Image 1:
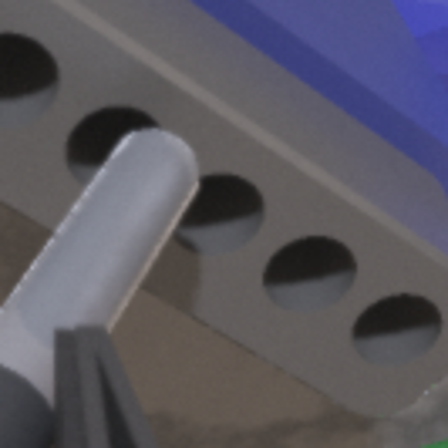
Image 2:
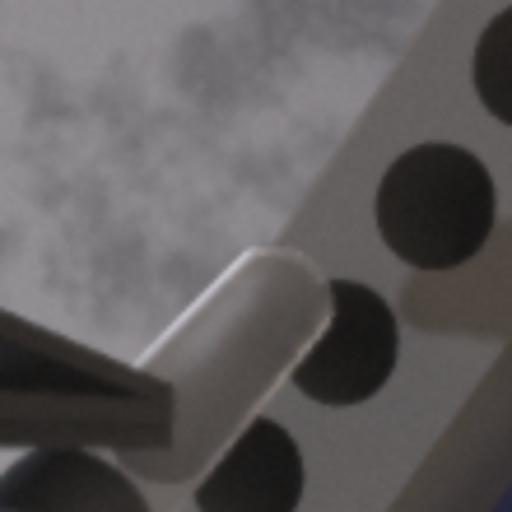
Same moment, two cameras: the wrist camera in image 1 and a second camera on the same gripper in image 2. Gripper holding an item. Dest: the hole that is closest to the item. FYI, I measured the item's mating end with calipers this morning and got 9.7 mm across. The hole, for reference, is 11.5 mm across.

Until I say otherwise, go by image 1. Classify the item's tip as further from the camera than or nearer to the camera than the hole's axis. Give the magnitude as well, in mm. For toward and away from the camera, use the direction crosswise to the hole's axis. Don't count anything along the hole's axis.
1.4 mm nearer
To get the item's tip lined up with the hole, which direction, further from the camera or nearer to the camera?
Further
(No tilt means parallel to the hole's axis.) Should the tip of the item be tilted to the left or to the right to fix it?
The tip should be tilted to the left.
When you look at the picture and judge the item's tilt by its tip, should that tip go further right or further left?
The tip should go further left.
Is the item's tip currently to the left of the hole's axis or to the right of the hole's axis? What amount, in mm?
4.4 mm right
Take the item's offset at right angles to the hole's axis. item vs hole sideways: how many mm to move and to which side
4.4 mm, left
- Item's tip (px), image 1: (159, 165)
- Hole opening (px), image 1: (115, 150)
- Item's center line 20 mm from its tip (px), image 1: (89, 270)
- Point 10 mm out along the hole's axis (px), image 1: (124, 198)
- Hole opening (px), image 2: (339, 343)
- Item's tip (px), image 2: (283, 292)
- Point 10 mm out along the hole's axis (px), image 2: (293, 336)
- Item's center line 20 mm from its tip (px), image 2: (196, 389)
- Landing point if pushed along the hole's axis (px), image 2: (316, 299)
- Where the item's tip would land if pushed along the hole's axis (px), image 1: (151, 132)
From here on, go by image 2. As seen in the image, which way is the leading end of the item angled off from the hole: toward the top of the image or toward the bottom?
top
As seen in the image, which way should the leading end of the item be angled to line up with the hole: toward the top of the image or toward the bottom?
bottom
